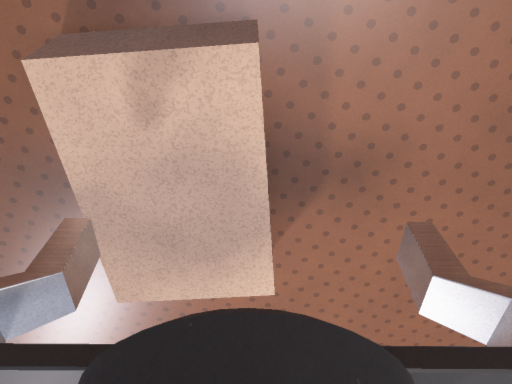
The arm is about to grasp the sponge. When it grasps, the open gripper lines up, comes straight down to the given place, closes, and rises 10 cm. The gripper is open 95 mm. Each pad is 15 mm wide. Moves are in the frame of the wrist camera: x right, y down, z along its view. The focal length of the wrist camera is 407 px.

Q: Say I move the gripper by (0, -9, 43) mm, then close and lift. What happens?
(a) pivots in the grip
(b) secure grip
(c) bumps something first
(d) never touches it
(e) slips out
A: c
